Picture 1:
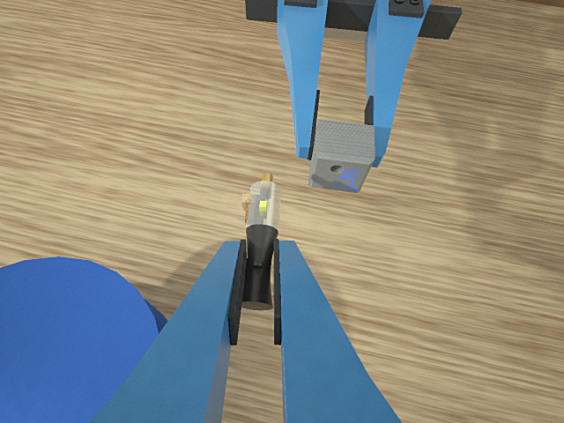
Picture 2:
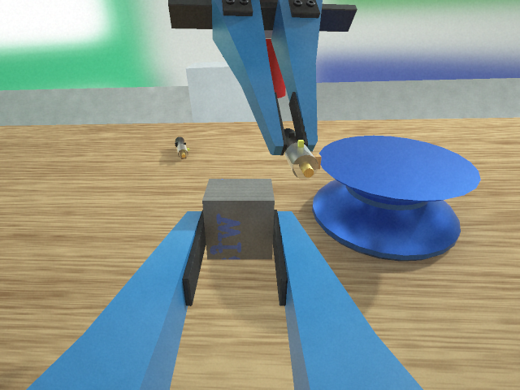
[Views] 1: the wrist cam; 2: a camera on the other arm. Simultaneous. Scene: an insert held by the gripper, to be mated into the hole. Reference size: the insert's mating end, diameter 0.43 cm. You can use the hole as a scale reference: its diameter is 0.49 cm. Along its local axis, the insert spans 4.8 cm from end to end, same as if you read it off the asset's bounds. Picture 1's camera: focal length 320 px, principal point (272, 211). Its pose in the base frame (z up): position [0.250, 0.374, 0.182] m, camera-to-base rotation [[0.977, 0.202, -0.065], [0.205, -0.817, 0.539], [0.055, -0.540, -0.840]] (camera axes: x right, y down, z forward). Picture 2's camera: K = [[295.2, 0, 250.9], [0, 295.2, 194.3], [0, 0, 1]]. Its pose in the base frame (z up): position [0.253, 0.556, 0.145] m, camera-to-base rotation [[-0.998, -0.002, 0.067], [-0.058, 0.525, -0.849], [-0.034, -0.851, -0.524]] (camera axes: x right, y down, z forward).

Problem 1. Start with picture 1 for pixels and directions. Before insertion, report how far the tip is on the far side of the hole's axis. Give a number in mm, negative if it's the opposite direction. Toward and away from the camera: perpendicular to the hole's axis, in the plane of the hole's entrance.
-5

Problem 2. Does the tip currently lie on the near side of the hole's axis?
yes

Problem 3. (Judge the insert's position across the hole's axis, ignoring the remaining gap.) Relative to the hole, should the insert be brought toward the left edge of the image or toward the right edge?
It should be brought toward the right edge.

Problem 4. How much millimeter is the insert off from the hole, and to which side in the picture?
26 mm to the left

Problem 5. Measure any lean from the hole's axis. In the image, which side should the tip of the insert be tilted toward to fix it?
Right

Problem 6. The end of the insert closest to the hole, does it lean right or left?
It leans left.
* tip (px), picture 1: (267, 176)
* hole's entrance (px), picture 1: (336, 169)
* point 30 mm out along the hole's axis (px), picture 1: (332, 238)
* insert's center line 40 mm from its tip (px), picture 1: (257, 281)
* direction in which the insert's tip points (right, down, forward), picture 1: [0.07, -0.87, 0.49]
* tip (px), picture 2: (308, 173)
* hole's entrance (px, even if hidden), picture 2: (244, 193)
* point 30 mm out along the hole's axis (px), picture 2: (245, 164)
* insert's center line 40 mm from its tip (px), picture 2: (289, 142)
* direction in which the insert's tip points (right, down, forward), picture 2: [0.08, 0.46, -0.88]
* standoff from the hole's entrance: 10 mm
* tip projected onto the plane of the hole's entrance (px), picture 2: (313, 183)
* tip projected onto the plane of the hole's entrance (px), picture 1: (271, 154)
